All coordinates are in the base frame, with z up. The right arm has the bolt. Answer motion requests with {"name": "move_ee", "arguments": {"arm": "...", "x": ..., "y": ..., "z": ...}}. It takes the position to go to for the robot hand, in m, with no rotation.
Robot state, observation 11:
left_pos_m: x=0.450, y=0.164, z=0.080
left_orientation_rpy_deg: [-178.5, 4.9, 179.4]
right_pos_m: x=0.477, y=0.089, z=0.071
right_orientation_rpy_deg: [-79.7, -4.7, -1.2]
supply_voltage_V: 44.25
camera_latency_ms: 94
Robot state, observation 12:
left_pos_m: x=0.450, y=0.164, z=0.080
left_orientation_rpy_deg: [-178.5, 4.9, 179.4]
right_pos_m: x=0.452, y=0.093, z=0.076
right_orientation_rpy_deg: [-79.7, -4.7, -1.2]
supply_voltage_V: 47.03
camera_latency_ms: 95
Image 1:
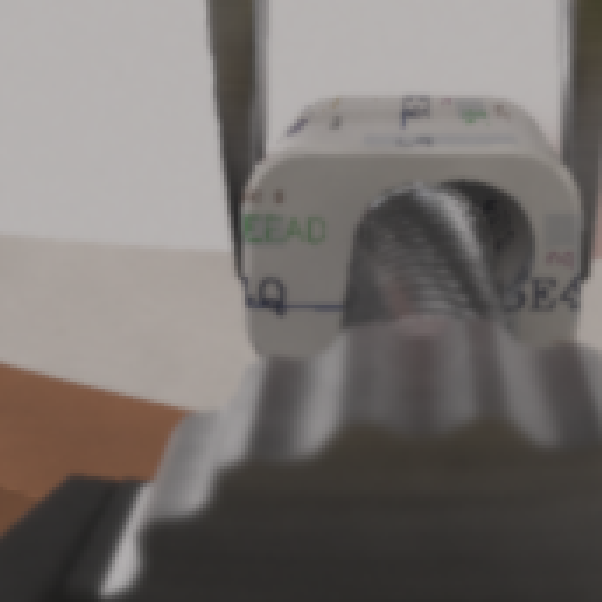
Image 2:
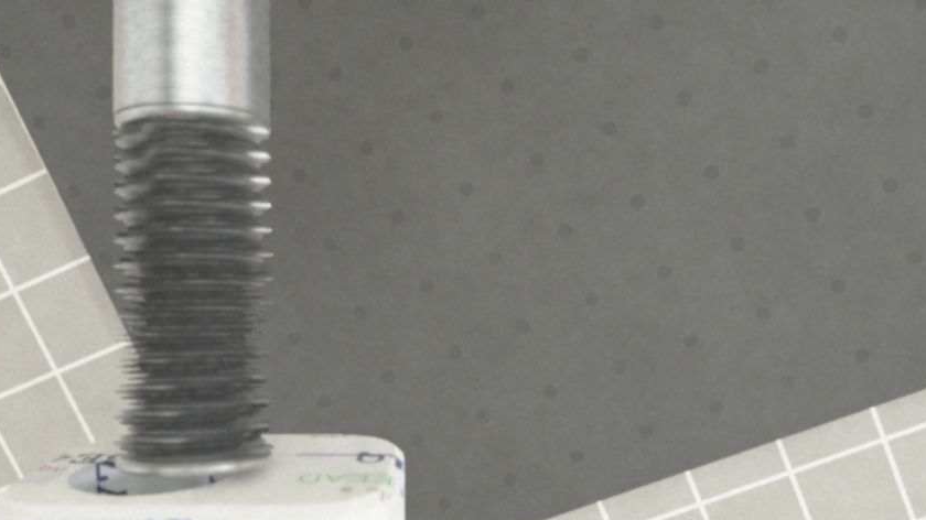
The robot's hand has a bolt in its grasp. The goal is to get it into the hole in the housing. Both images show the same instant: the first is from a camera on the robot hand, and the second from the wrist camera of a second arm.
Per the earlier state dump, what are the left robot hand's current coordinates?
x=0.450, y=0.164, z=0.080
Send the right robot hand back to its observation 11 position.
{"name": "move_ee", "arguments": {"arm": "right", "x": 0.477, "y": 0.089, "z": 0.071}}
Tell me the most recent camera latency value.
95 ms
